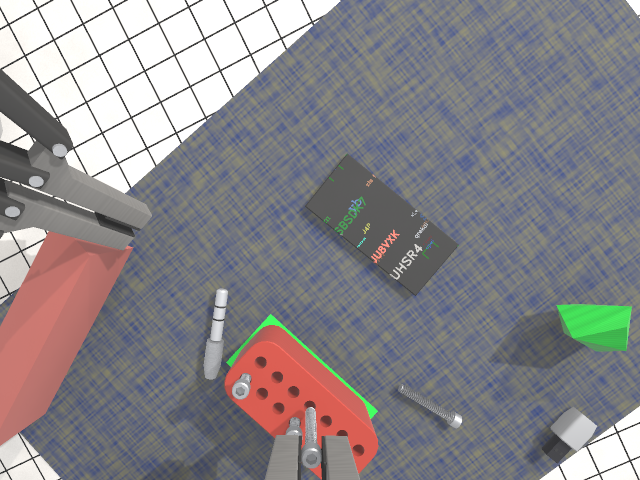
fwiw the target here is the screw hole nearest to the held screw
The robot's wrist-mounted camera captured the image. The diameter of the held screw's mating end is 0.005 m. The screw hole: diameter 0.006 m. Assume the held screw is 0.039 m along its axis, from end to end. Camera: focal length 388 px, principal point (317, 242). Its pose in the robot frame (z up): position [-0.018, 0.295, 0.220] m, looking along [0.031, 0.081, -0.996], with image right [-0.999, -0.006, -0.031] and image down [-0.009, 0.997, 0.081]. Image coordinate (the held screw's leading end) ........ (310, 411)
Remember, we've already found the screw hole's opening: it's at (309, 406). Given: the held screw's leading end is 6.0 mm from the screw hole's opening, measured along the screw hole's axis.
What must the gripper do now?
It's lined up and straight, so guide it straight in.
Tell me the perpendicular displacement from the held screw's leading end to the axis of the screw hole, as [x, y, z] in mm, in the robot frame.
[0.4, 0.1, 0.0]
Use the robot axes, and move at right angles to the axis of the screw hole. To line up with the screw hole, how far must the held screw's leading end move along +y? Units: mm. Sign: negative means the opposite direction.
+0.1
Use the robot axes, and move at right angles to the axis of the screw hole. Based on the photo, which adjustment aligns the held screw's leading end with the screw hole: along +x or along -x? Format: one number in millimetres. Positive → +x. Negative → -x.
+0.4
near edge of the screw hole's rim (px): (309, 400)
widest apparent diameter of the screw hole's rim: 12 px
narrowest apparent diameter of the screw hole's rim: 12 px
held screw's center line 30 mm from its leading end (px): (311, 446)
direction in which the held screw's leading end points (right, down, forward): [-0.03, -0.02, 1.00]
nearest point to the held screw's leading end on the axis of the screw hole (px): (309, 412)
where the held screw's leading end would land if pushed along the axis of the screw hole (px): (310, 406)
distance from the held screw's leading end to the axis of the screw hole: 0.4 mm
